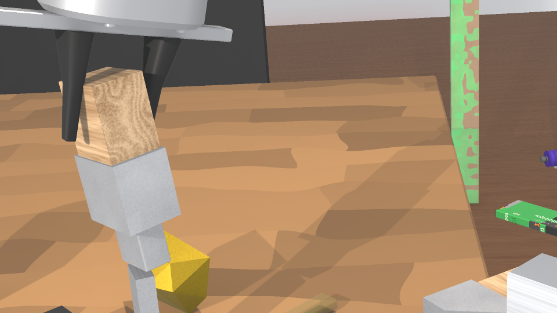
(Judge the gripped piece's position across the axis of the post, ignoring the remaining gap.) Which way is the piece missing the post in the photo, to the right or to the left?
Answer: It's missing it to the right.
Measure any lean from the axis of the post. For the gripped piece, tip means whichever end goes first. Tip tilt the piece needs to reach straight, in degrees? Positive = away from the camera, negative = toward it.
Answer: +2°
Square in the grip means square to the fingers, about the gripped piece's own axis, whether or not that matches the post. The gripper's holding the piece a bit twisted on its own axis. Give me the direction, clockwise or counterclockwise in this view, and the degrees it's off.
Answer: Clockwise, 5°
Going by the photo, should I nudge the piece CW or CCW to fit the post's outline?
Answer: Nudge it 18° CW.
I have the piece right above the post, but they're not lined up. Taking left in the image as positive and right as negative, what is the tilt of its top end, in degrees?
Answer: 6°
